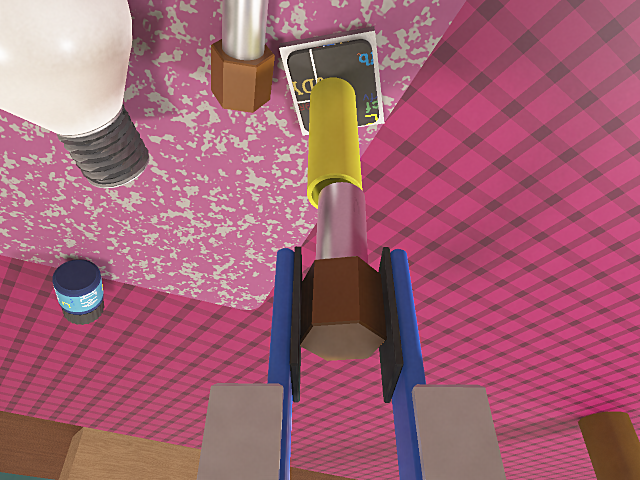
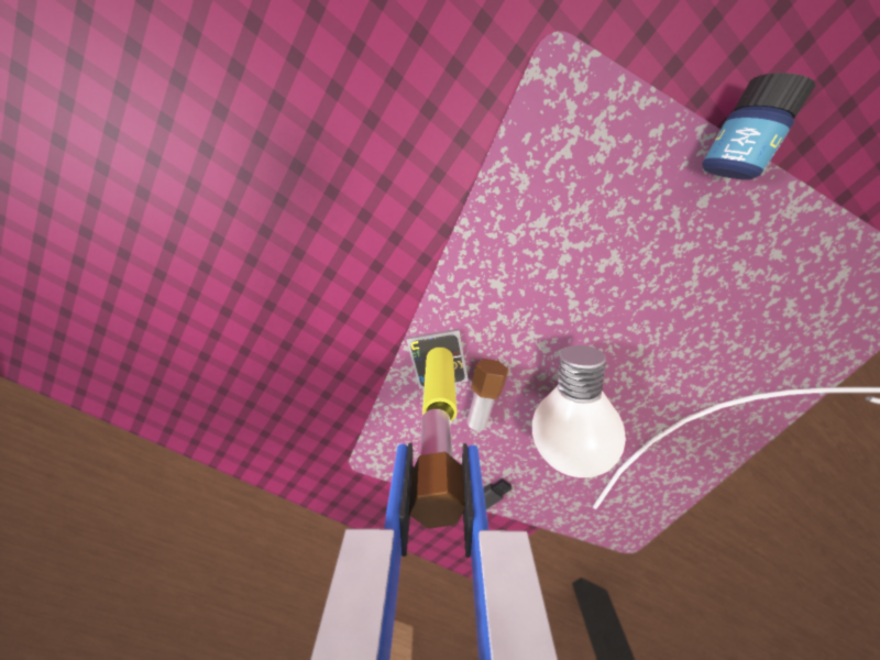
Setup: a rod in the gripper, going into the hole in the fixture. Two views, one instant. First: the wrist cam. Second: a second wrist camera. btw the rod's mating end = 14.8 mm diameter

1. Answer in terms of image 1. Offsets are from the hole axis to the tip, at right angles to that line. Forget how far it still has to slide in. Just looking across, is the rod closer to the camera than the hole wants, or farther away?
closer

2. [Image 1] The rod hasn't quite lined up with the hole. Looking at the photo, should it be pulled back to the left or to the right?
It should be pulled back to the left.

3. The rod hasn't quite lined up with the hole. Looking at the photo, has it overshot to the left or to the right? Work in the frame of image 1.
It has overshot to the right.
